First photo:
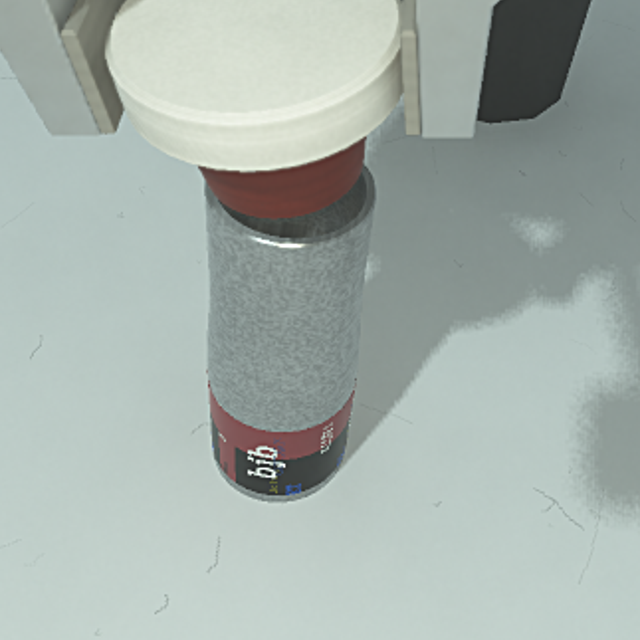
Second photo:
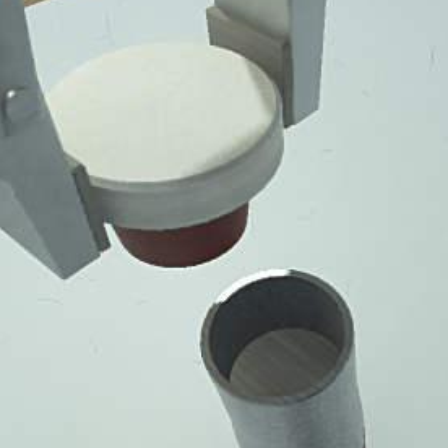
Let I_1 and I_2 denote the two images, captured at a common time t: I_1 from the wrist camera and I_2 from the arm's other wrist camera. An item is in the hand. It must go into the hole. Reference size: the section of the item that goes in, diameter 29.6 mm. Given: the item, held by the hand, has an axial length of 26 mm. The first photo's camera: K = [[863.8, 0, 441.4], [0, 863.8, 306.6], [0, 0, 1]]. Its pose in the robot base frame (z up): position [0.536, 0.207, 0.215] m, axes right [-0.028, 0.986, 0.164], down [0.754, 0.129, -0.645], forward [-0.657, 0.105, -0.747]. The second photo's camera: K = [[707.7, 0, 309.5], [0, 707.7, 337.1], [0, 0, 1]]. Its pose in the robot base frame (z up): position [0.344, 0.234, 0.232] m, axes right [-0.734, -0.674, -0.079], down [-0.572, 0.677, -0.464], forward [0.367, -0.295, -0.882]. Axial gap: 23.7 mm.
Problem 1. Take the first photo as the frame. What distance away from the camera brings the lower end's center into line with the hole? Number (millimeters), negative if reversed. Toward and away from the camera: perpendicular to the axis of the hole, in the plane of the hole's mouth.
20.8
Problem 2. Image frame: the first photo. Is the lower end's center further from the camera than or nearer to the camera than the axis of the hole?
nearer
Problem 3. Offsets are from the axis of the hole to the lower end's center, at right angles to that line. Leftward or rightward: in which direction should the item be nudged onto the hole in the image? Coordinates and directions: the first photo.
Rightward
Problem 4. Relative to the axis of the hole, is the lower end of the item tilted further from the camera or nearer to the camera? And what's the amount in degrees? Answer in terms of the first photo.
3° further
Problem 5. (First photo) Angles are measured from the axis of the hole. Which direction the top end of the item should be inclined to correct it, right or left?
It should be inclined to the right.
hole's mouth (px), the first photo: (291, 184)
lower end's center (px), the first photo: (285, 160)
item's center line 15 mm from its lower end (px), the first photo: (269, 85)
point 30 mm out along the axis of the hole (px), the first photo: (298, 54)
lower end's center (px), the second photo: (182, 220)
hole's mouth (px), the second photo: (276, 333)
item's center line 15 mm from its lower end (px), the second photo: (170, 159)
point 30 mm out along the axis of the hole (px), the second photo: (256, 254)
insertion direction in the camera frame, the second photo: [0.08, 0.46, 0.88]
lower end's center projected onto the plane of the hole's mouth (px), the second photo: (207, 284)
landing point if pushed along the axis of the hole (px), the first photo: (281, 260)
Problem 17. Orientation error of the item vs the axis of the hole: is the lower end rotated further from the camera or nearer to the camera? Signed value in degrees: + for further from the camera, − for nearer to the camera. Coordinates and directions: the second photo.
-8
